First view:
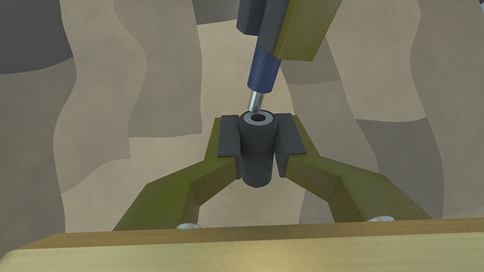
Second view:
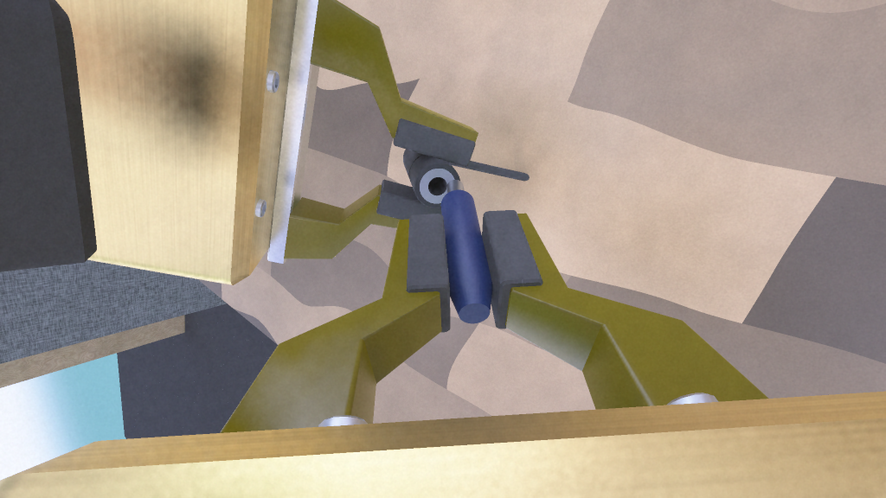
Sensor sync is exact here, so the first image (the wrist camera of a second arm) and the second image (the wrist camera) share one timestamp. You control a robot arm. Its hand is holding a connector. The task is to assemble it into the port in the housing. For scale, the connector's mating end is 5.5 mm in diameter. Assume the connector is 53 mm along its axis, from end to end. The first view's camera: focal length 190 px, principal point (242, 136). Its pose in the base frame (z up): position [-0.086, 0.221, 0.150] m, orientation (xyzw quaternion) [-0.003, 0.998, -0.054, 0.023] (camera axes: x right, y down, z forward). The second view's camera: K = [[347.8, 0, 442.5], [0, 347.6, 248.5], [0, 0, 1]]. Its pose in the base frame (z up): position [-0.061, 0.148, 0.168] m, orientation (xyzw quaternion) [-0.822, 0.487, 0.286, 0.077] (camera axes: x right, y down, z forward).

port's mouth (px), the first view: (258, 117)
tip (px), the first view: (253, 110)
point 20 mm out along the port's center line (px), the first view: (259, 67)
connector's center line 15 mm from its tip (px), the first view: (262, 77)
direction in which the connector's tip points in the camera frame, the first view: [-0.19, 0.75, 0.63]
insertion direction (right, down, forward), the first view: [0.02, 0.81, 0.58]
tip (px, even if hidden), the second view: (454, 186)
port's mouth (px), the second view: (437, 186)
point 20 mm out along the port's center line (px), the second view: (451, 210)
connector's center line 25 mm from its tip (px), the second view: (461, 232)
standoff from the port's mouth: 0.6 mm
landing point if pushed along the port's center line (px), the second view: (454, 185)
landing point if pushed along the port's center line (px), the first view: (253, 111)
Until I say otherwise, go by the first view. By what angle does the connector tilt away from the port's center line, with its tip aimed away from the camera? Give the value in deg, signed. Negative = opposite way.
4.0
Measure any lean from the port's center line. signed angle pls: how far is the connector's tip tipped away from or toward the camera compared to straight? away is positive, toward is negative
+4.0°
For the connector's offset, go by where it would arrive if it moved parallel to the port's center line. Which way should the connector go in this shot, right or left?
It should go right.
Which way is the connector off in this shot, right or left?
It's off to the left.
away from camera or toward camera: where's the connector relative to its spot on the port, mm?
away from camera, 5.1 mm
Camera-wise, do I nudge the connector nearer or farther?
nearer
